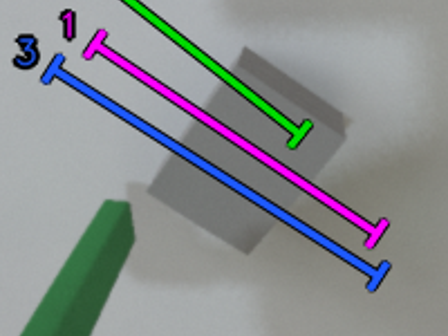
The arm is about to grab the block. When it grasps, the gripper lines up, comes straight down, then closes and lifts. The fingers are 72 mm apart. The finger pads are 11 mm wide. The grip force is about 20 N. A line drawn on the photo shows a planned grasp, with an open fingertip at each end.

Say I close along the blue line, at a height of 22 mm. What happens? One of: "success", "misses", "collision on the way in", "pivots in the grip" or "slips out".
misses
